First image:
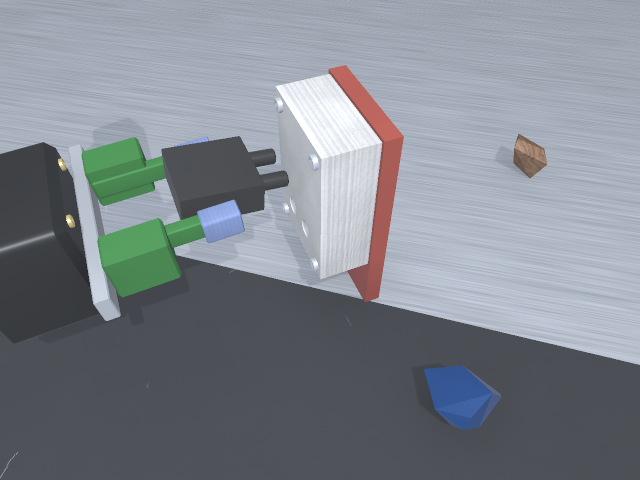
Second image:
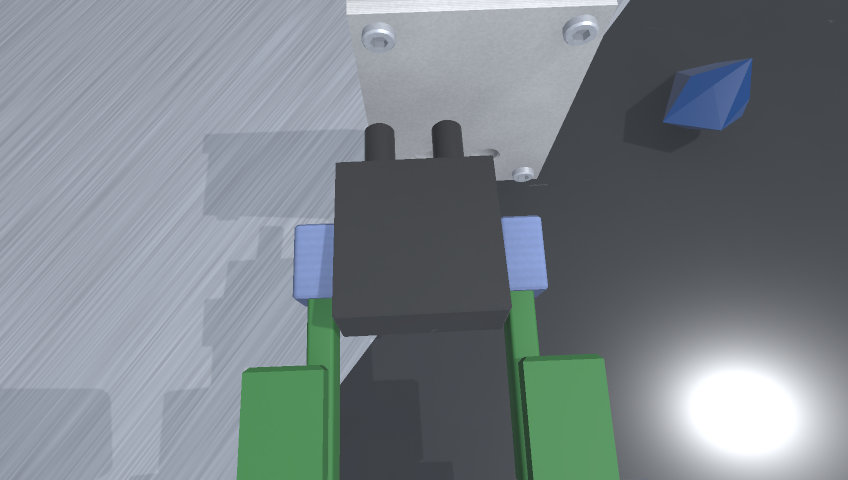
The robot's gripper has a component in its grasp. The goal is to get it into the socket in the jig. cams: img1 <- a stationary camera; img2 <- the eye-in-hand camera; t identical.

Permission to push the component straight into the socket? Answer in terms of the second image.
Not yet. Swing the component's back end 6° away from the camera, pivoting on its tip. Shift the component 10.9 mm right and 23.6 mm away from the camera. Then guide it straight in.
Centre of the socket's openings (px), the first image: (299, 216)
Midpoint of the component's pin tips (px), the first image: (280, 166)
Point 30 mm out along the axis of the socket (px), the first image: (238, 234)
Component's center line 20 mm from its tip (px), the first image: (237, 174)
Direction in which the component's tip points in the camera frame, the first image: [0.91, -0.22, 0.34]
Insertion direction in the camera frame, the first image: [0.92, -0.29, 0.25]
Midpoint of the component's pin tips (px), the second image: (412, 129)
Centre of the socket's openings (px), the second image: (455, 157)
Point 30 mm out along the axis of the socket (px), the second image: (462, 256)
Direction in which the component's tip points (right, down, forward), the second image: [-0.05, -0.91, 0.42]
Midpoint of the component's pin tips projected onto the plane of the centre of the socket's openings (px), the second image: (412, 114)
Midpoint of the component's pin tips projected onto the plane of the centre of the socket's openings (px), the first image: (288, 164)
